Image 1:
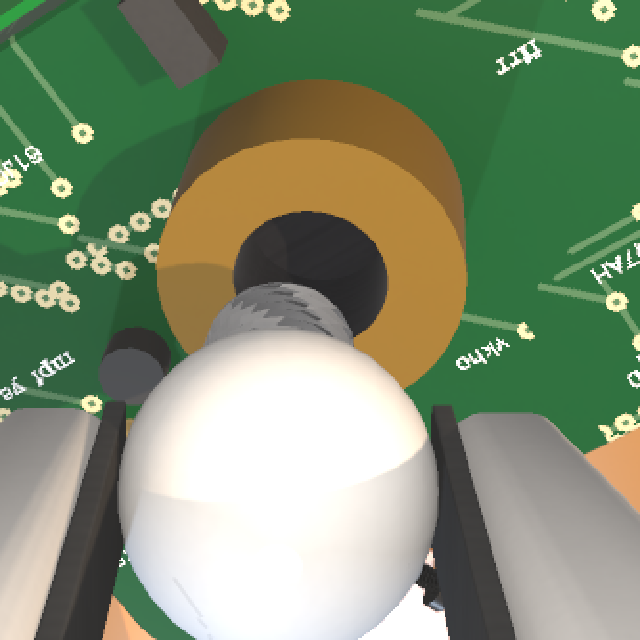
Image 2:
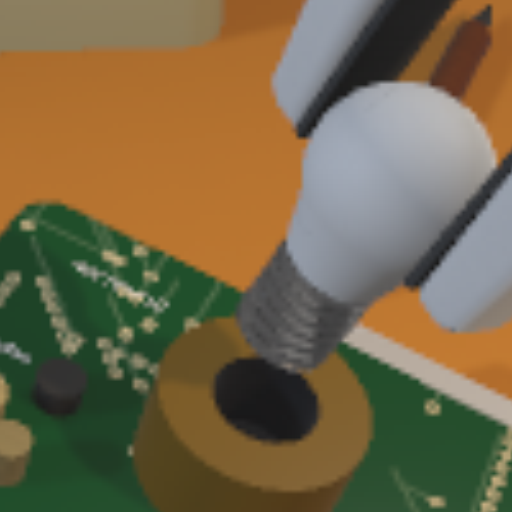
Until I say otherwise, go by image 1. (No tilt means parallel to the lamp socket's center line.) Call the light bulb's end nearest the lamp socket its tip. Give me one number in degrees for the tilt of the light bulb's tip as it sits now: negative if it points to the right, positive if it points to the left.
+3°
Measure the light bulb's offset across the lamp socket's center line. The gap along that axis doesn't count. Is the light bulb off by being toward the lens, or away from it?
Away from the lens, 1 mm.
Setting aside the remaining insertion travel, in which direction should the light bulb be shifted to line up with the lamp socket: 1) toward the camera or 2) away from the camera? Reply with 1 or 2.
1
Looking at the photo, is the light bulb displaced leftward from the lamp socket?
Yes
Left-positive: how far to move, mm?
-2 mm
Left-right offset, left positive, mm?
2 mm
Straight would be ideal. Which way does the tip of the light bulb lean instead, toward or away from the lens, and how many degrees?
Away from the lens, 12°
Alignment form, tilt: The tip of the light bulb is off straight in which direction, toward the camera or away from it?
The tip is off straight by 12° away from the camera.
